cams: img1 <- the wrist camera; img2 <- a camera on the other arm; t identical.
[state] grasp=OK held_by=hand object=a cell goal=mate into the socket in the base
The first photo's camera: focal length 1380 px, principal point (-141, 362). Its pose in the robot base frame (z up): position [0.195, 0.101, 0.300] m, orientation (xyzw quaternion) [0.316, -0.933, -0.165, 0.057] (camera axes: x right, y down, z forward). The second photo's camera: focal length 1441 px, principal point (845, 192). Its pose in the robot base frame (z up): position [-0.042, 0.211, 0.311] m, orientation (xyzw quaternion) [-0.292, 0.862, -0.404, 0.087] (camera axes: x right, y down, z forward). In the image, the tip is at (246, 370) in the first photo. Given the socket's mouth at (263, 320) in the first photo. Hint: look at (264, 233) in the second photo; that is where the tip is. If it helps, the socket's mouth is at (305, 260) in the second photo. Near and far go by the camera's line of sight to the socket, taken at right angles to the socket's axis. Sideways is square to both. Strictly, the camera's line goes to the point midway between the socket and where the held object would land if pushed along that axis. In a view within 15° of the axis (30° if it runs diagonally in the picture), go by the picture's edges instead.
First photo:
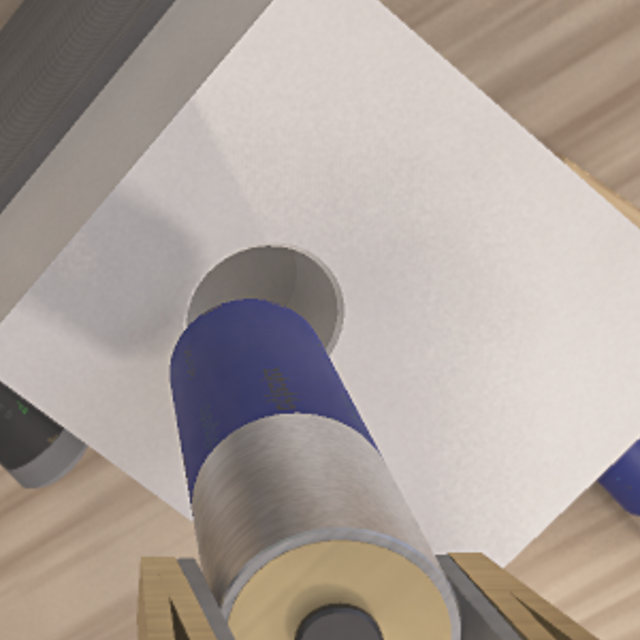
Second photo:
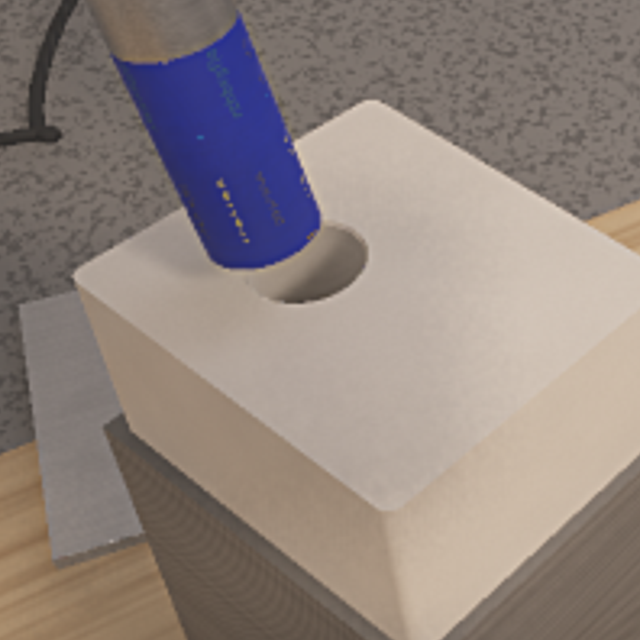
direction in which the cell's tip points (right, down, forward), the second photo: [0.07, 0.77, 0.64]
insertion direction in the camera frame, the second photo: [-0.09, 0.75, 0.66]
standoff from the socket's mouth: 9 mm
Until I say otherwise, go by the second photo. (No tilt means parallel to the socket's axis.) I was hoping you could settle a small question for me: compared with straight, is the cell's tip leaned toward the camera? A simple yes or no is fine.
Yes
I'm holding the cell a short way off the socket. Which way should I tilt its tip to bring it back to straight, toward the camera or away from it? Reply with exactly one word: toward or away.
away
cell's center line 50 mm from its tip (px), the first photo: (308, 552)
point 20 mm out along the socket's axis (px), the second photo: (285, 170)
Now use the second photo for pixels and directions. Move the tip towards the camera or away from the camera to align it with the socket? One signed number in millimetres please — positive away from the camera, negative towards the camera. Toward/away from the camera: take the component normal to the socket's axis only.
2
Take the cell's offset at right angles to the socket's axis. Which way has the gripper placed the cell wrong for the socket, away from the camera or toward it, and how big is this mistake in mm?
Toward the camera, 2 mm.
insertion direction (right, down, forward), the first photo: [0.00, -0.34, 0.94]
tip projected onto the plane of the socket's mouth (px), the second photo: (274, 273)
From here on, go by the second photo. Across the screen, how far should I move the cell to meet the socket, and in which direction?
5 mm to the right
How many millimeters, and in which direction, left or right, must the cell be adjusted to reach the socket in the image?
5 mm, right
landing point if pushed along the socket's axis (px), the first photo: (227, 345)
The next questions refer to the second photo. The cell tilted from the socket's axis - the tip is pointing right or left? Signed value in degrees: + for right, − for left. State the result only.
8
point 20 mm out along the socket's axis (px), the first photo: (312, 376)
